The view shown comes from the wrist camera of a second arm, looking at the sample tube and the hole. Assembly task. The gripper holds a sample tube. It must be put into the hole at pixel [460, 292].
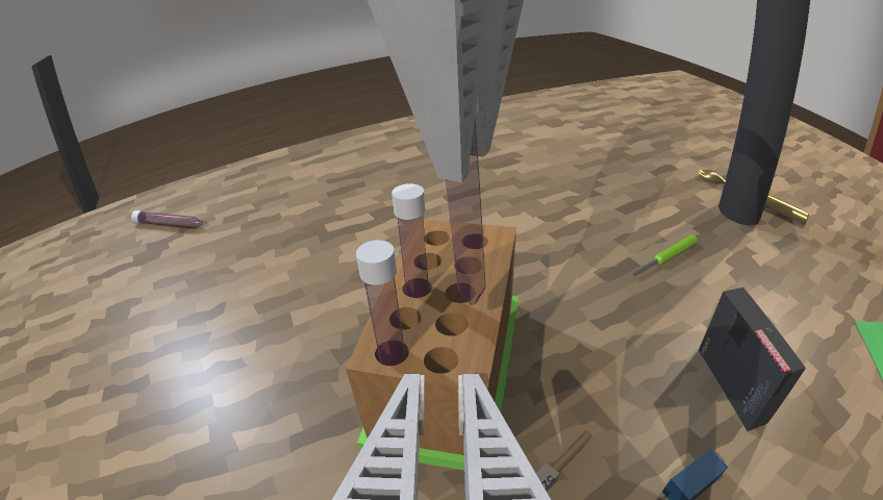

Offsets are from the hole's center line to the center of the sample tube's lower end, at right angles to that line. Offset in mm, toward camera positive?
25.4 mm
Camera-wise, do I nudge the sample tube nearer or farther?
farther
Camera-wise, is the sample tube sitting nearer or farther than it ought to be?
nearer
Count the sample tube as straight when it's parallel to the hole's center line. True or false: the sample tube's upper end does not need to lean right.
false
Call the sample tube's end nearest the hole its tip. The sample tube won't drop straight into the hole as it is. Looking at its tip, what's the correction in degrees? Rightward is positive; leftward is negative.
-3°
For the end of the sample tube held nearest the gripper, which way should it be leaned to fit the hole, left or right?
right
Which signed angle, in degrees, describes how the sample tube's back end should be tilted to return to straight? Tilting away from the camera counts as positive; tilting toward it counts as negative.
+6°
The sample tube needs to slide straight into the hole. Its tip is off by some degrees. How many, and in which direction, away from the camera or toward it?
6 degrees, away from the camera.
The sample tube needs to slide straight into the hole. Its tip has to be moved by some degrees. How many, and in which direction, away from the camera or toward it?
6 degrees, toward the camera.
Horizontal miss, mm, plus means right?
5.6 mm
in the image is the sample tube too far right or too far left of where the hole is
too far right
